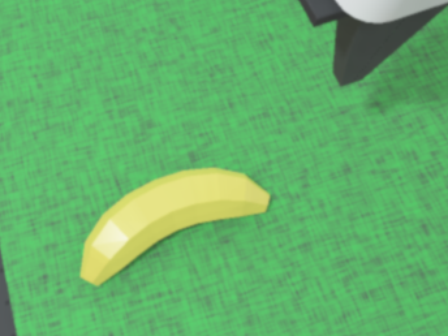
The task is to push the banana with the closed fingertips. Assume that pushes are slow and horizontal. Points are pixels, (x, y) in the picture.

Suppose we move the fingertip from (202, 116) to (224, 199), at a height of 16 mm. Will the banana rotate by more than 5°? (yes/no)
yes
